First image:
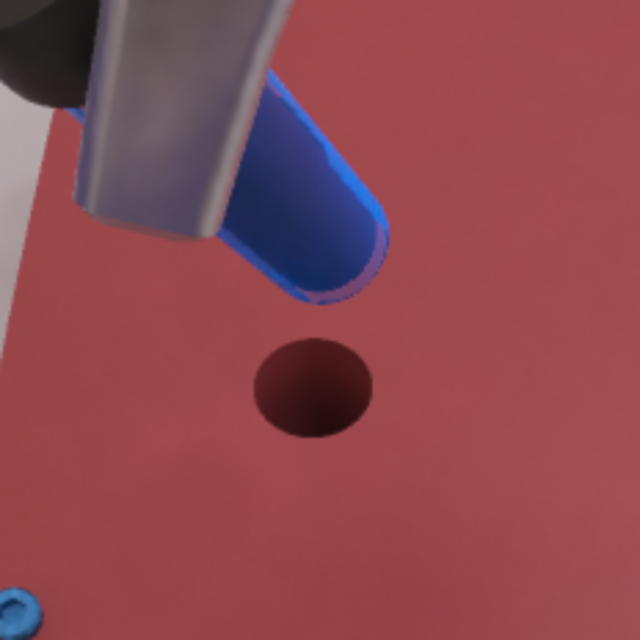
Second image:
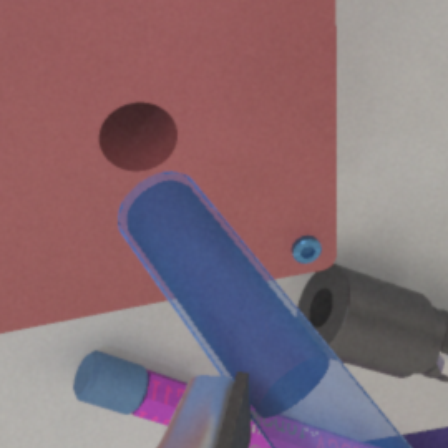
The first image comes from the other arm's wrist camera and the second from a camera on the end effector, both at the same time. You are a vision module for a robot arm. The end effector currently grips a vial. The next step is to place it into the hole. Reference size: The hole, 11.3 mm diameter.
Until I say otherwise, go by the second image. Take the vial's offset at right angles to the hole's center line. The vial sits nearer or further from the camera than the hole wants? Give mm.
Nearer, 2 mm.
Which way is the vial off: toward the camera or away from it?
Toward the camera, 2 mm.
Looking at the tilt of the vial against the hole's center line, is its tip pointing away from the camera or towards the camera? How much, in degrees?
Towards, 18.9°
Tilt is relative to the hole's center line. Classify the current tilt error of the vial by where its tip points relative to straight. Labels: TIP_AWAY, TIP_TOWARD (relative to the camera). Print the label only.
TIP_TOWARD
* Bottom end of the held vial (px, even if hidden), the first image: (329, 244)
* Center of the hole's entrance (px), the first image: (313, 387)
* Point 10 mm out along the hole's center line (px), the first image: (309, 323)
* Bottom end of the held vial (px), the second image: (154, 202)
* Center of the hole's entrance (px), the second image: (138, 137)
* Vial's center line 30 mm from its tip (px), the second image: (299, 393)
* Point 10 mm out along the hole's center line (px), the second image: (146, 172)
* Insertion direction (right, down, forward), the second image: [-0.26, -0.47, 0.84]
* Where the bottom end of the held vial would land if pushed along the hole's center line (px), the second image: (136, 125)
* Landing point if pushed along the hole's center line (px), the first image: (334, 386)
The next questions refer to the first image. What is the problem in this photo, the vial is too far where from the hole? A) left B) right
B
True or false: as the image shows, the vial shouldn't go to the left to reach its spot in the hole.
False
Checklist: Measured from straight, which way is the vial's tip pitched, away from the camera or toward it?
The tip is pitched 20.4° away from the camera.
